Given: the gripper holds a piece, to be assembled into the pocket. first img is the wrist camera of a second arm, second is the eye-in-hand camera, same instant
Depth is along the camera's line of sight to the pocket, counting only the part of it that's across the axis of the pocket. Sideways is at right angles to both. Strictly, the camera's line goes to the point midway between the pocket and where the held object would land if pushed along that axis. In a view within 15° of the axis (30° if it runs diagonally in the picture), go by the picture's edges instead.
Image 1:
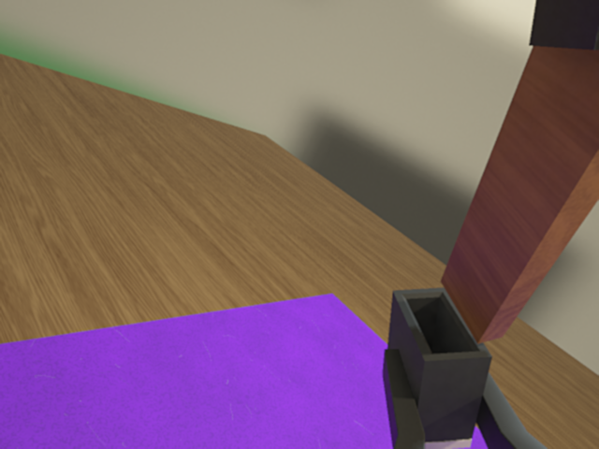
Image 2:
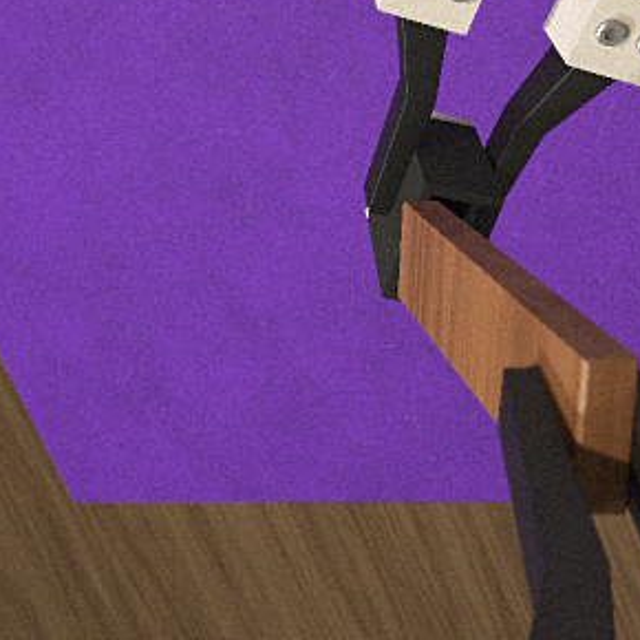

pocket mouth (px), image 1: [437, 319]
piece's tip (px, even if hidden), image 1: [469, 308]
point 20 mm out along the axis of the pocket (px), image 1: [447, 252]
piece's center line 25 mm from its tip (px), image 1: [503, 243]
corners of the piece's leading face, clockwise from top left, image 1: [442, 283], [461, 279], [498, 336], [477, 342]
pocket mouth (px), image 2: [441, 250]
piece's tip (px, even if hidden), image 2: [417, 248]
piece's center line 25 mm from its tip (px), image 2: [458, 290]
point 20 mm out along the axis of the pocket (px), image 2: [461, 317]
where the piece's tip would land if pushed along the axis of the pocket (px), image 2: [413, 233]
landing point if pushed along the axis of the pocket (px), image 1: [466, 324]
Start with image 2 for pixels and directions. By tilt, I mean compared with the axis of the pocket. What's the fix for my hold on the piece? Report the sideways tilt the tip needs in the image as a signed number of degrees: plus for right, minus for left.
11°
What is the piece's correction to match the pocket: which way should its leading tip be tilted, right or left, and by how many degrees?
Right, 11 degrees
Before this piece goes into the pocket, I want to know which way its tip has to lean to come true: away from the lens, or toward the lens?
Toward the lens
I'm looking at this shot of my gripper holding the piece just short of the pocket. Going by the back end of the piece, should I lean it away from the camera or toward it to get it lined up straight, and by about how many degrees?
Away from the camera, 17°
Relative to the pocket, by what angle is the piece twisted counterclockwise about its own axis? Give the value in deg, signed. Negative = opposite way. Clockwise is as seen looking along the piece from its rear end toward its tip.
10
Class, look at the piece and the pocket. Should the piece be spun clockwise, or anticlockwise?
clockwise
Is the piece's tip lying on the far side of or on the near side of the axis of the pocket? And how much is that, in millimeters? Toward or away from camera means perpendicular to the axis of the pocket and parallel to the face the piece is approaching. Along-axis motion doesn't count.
5 mm to the near side
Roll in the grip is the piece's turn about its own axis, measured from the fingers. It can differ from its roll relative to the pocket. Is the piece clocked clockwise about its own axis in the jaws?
yes
